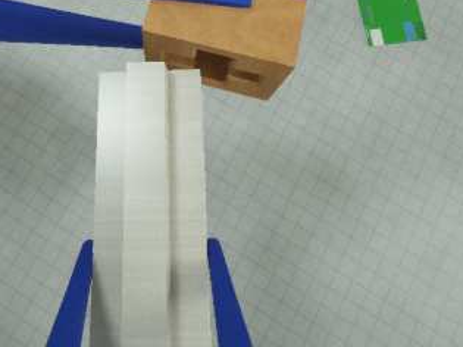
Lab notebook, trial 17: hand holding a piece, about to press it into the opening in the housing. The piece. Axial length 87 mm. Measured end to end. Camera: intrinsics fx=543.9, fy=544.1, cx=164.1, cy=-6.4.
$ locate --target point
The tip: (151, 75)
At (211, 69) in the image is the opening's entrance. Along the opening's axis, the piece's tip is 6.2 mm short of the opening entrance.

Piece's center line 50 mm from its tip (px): (151, 269)
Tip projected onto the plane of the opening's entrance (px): (156, 55)
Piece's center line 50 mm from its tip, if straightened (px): (100, 263)
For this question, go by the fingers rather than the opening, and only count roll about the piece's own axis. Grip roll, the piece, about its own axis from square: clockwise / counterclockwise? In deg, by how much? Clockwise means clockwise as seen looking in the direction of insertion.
Counterclockwise, 6 degrees
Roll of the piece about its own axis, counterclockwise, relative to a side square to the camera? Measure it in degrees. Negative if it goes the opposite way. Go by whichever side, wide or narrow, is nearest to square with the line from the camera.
7
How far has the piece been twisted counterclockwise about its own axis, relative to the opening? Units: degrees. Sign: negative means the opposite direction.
6
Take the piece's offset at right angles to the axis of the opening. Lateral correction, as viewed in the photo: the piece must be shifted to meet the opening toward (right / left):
Right
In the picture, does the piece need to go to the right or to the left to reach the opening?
It needs to go to the right.
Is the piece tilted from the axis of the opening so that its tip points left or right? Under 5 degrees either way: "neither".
Left
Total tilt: 15 degrees
